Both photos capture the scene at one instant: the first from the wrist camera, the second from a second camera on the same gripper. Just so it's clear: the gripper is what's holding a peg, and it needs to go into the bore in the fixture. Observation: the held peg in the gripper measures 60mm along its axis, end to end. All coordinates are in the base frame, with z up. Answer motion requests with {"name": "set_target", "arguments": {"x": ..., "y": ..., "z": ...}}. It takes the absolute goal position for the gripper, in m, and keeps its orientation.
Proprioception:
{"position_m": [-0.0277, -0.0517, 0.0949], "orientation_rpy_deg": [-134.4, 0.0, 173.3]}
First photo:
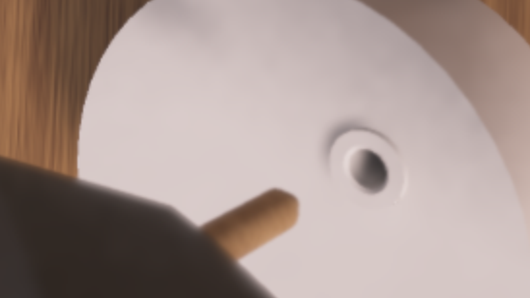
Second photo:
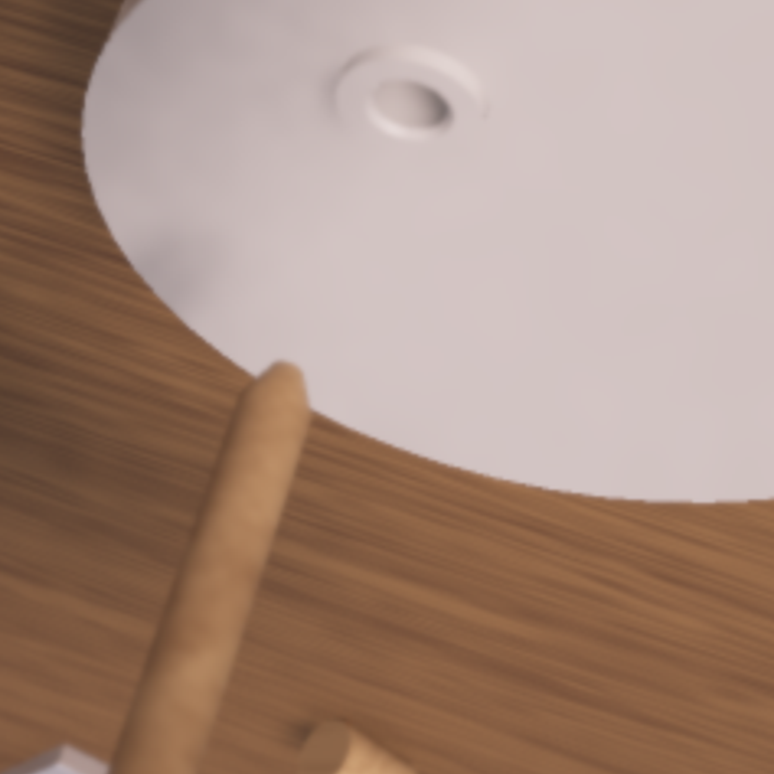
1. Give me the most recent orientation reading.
[-134.4, 0.0, 173.3]
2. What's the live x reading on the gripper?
-0.0277
